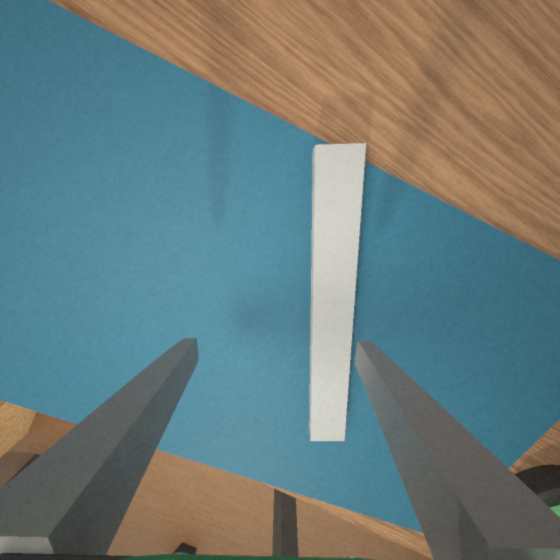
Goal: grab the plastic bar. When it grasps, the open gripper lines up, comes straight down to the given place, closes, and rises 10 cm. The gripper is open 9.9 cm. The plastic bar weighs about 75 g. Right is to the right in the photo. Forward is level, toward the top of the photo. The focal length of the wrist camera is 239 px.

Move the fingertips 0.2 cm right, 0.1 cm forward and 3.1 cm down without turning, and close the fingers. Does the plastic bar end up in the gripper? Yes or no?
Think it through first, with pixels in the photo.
Open fingertips: [214, 323] and [346, 326]
Their height above the table: 0.8 cm
Way in: a finger hits the plastic bar at [352, 320].
Answer: No

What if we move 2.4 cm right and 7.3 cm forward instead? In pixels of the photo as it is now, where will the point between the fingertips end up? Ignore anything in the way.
[321, 232]
